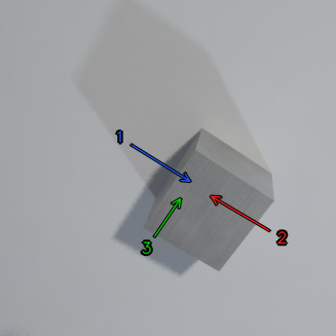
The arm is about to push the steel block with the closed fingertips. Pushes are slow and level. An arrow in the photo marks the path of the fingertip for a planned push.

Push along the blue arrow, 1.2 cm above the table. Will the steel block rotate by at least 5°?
No

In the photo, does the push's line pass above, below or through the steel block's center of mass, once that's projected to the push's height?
Through it

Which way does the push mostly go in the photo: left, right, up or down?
right

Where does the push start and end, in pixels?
From (131, 144) to (189, 181)
